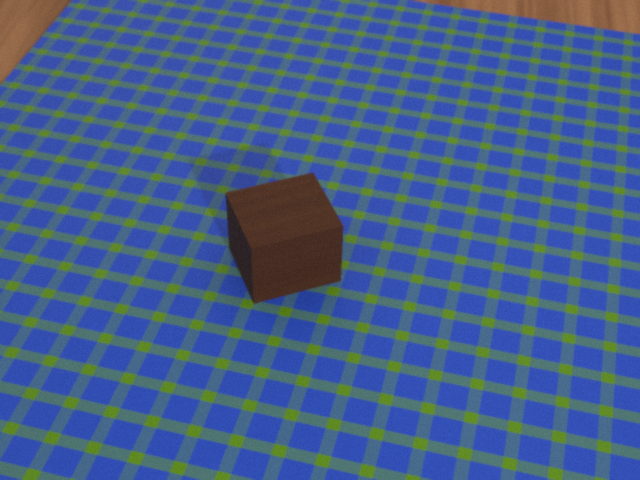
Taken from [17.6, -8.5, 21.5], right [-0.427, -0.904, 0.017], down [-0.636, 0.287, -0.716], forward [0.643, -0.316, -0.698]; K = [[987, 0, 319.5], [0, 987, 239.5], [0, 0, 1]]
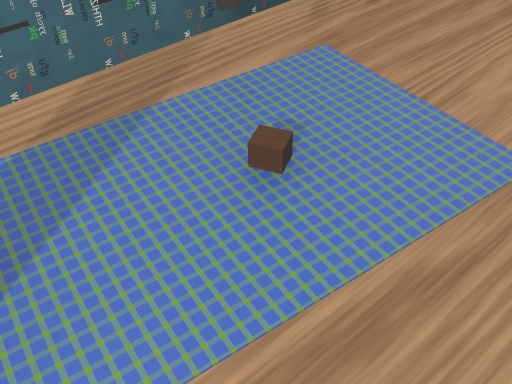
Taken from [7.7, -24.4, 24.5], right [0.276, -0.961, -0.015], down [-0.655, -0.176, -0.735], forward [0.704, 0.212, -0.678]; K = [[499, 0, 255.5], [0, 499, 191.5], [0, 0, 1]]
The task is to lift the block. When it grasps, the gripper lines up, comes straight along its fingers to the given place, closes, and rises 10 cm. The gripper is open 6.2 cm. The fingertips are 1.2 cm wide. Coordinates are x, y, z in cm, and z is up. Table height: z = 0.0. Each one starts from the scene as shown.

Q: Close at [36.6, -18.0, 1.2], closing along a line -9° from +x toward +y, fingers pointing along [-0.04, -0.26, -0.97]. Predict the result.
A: It's held firmly, and lifts cleanly.

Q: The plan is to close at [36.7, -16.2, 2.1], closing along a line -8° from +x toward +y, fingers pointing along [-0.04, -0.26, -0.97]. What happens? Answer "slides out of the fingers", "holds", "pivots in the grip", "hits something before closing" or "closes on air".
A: holds

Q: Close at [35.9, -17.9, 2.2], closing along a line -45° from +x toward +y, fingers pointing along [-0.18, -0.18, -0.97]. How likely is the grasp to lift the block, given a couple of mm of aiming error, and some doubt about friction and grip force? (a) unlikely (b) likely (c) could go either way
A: a

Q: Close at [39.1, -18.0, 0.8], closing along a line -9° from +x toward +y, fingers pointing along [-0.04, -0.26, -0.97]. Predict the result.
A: A finger hits the block on the way in.

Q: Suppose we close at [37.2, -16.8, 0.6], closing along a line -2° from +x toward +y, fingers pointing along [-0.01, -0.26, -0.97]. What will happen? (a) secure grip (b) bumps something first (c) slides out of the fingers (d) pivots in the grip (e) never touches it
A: a

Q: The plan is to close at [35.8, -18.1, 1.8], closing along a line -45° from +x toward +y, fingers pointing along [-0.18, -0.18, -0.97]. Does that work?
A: No.

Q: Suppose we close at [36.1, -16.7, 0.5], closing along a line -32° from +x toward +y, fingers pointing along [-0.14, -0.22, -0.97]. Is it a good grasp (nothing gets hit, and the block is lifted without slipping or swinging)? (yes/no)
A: yes

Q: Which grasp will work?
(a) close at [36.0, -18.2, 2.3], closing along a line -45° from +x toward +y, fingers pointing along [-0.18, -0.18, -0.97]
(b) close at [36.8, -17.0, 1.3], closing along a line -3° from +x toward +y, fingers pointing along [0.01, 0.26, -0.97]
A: (b)

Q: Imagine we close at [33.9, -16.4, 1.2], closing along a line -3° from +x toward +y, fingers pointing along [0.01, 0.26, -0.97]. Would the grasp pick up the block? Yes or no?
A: No

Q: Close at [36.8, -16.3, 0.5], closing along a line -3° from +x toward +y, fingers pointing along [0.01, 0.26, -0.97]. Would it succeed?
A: Yes.
